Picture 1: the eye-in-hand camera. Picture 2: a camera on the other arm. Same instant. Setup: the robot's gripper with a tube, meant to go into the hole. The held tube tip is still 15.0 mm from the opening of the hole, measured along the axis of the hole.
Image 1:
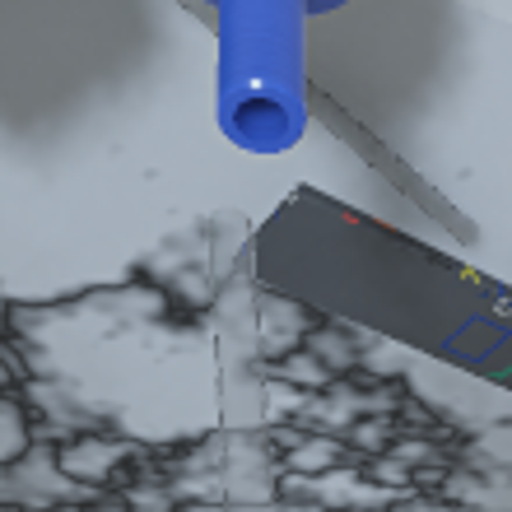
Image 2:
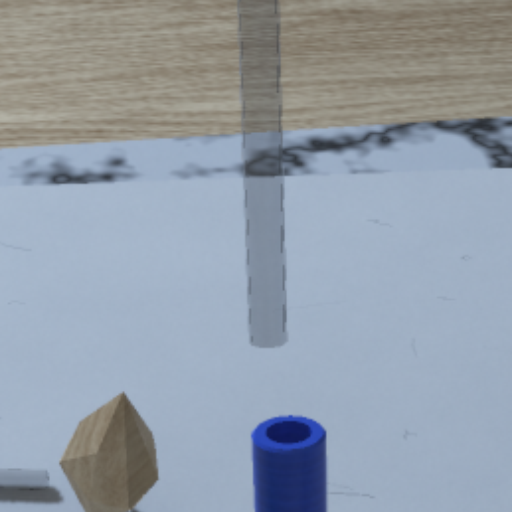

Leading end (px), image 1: (229, 225)
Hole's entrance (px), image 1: (261, 120)
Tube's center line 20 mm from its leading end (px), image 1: (238, 346)
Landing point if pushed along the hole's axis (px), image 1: (231, 131)
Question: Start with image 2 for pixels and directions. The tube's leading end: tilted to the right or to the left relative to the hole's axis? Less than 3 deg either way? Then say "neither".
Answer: neither
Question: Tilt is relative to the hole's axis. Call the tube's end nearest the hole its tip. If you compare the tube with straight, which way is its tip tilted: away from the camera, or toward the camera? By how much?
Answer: Toward the camera, 7 degrees
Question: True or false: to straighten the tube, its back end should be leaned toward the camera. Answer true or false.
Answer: true
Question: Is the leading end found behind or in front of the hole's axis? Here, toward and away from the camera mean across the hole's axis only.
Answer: In front
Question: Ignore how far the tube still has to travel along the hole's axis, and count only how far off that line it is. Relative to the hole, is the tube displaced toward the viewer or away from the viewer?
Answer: Toward the viewer
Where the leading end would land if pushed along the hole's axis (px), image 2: (271, 444)
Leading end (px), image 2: (268, 341)
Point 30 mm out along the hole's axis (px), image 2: (282, 219)
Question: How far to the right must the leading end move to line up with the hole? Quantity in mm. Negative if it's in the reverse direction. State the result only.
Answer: 2
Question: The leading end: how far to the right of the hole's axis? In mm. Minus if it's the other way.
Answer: -2
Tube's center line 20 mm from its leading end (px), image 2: (263, 185)
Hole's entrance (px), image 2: (288, 432)
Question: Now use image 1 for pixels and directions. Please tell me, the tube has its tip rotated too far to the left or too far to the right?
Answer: Too far to the left.
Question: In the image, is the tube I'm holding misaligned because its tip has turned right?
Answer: No
